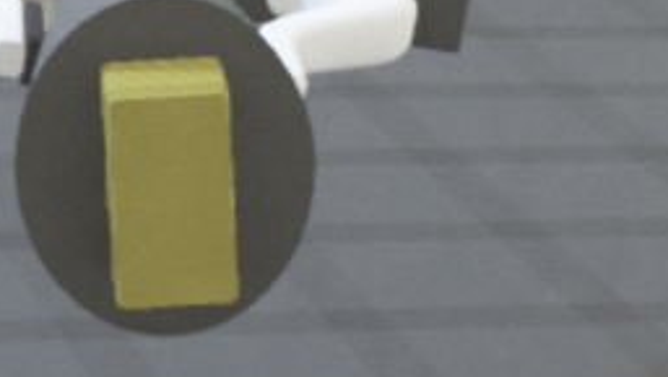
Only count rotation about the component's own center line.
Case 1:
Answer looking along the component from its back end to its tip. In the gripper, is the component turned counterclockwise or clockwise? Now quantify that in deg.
12° clockwise

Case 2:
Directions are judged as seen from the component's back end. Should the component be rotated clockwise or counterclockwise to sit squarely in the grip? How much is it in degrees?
12° counterclockwise

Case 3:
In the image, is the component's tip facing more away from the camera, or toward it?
Toward
